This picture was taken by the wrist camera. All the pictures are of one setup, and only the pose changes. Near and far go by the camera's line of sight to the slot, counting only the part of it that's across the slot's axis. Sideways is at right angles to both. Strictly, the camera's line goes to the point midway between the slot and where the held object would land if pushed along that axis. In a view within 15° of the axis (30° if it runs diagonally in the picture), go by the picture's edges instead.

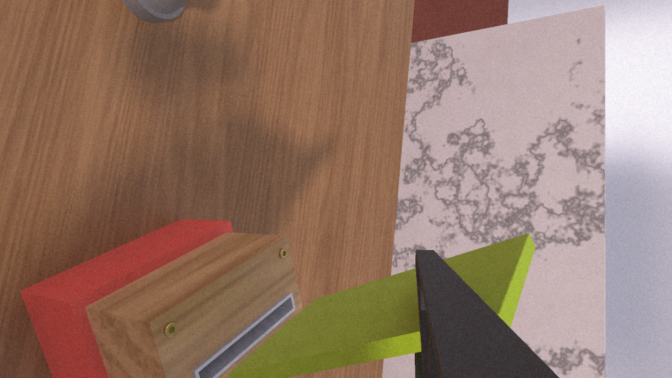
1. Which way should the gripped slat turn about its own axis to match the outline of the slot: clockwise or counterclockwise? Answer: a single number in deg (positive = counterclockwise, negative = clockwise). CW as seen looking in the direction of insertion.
+3
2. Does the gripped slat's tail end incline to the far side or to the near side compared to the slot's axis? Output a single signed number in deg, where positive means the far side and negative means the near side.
-10
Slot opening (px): [251, 336]
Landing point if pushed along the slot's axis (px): [243, 329]

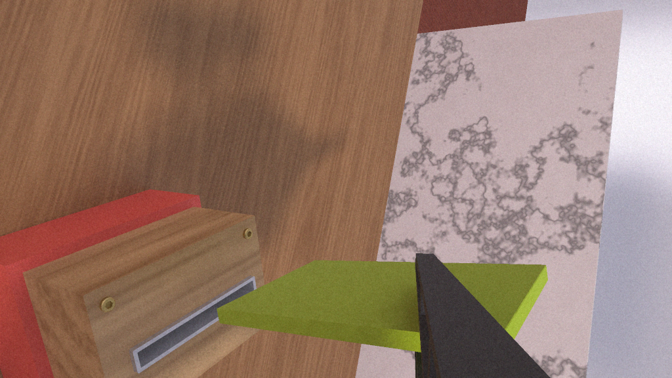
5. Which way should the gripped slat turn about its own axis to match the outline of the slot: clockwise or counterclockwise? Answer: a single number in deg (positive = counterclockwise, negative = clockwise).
+6
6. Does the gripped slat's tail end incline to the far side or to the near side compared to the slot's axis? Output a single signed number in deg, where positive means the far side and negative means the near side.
-6
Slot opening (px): [203, 318]
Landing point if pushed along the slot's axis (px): [235, 278]

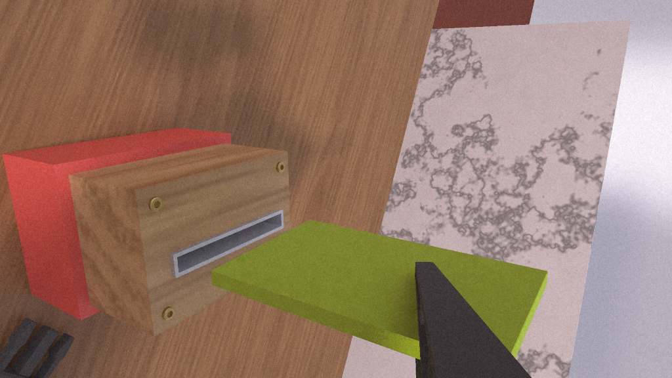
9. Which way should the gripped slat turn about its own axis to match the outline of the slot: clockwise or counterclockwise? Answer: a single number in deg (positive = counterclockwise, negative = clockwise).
-1
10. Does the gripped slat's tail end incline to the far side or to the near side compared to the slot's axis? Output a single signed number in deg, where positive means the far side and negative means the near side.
0
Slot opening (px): [236, 239]
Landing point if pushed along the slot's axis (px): [236, 239]

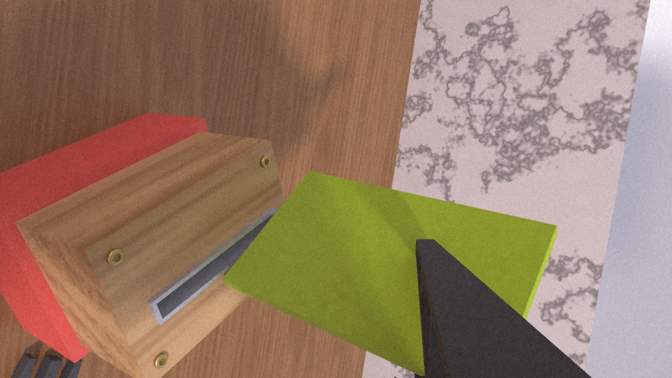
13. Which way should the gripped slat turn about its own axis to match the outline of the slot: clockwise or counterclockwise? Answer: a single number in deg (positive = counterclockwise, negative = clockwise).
-18
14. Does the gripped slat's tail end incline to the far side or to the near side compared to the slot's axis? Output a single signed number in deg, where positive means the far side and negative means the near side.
-1
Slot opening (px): [225, 259]
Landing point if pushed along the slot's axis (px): [267, 223]
